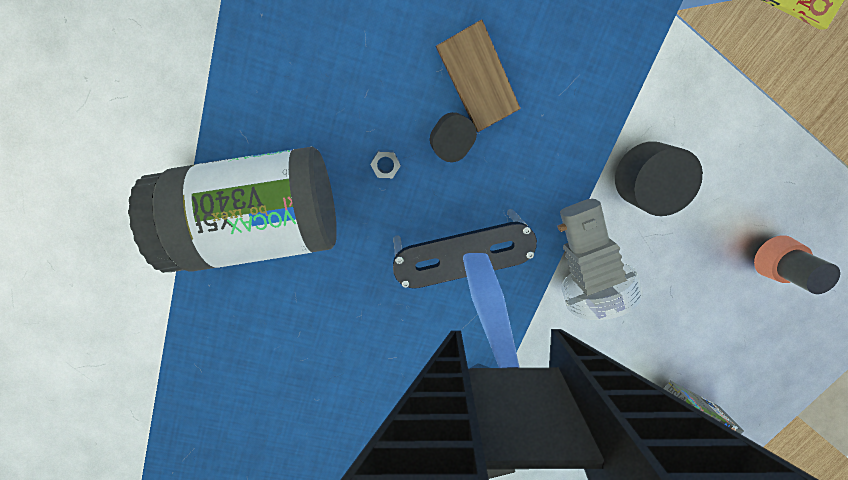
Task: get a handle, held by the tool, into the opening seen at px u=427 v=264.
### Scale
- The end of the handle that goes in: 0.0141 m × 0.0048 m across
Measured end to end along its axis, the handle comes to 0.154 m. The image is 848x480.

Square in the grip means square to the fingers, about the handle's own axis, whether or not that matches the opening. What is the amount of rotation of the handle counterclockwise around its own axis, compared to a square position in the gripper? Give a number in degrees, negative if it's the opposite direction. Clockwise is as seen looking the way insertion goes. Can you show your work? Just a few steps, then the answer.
Across its leading end, its midline runs from (467, 255) to (482, 255)
Square in the fingers, that would run from (467, 255) to (482, 255)
So it's rolled about 0°
Final answer: 0
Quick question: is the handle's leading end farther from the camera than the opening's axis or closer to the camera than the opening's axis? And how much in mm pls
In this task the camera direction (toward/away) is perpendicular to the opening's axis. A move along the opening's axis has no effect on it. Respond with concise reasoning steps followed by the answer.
Leading end at (474, 255), opening at (427, 264)
Gap along the axis ≈ 17.7 mm
Pushed straight in, it lands at (469, 243)
Its miss has a component of 5.6 px closer to the camera
Scale that way ≈ 1.51 px/mm
Offset = 5.6 / 1.51 = 3.7 mm
Final answer: 3.7 mm closer
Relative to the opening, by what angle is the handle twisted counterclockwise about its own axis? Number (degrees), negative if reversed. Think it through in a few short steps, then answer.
Across its leading end, its midline runs from (467, 255) to (482, 255)
Matched to the opening, that would run from (467, 256) to (482, 253)
So it's rolled about 11° clockwise
Final answer: -11
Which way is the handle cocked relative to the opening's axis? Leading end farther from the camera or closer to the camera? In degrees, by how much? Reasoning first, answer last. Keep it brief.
Leading end at (474, 255)
50 mm back along its center line: (485, 290)
If it were straight, that would be at (496, 297)
The difference has a component of 10.3 px closer to the camera
At about 1.9 px/mm, that's 10.3 / 1.9 = 5.4 mm
Its back end leans asin(5.4 / 50) = 6° that way, so its leading end points farther from the camera
Final answer: 6 deg farther
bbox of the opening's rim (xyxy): [415, 258, 440, 270]
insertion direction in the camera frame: [-0.08, -0.36, 0.93]
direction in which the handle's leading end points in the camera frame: [0.02, -0.29, 0.96]
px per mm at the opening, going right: 1.6
